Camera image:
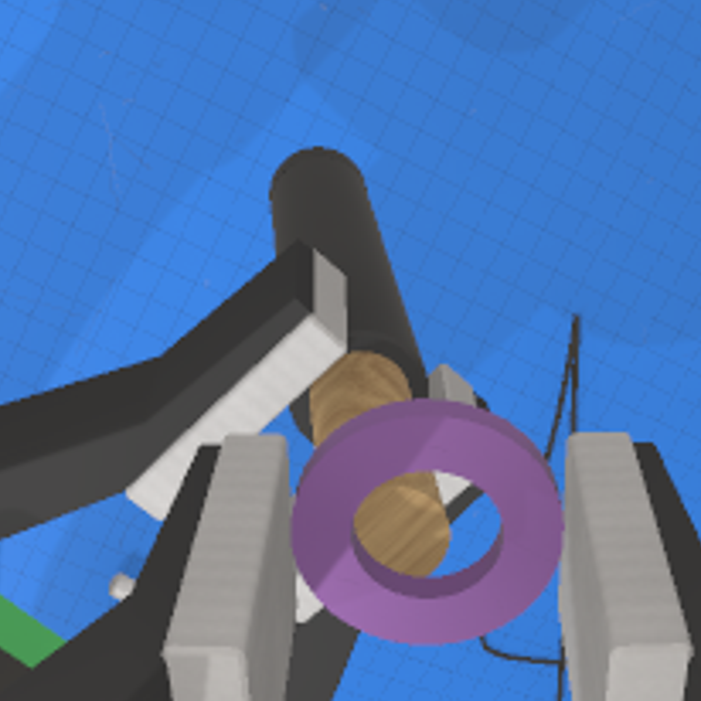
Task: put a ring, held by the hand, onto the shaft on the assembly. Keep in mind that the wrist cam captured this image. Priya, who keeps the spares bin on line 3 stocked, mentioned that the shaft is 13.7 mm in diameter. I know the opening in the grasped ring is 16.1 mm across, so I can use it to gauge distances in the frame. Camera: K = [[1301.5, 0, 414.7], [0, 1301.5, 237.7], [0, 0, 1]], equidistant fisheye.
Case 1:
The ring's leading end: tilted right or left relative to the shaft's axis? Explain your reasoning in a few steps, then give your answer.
Leading end at (427, 516)
10 mm back along its center line: (427, 567)
If it were straight, that would be at (440, 566)
The difference has a component of 13.4 px left
At about 9.89 px/mm, that's 13.4 / 9.89 = 1.4 mm
Its rear end leans asin(1.4 / 10) = 8° that way, so its leading end points right
=> right

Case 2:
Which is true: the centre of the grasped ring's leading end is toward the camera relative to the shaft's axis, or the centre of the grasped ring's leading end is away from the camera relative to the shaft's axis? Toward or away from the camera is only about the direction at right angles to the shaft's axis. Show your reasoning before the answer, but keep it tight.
Leading end at (427, 516), shaft at (389, 539)
Gap along the axis ≈ 3.2 mm
Pushed straight on, it lands at (423, 501)
Its miss has a component of 28.7 px toward the camera
Scale that way ≈ 7.61 px/mm
Offset = 28.7 / 7.61 = 3.8 mm
=> toward

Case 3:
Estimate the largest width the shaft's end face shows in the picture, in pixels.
123 px

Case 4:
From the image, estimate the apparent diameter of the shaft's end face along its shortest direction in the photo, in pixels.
102 px

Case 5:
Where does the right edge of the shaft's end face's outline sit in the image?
(449, 525)

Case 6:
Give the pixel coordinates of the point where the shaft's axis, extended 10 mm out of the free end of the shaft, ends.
(400, 589)

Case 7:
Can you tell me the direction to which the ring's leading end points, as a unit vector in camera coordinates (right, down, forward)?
[0.01, -0.33, 0.94]
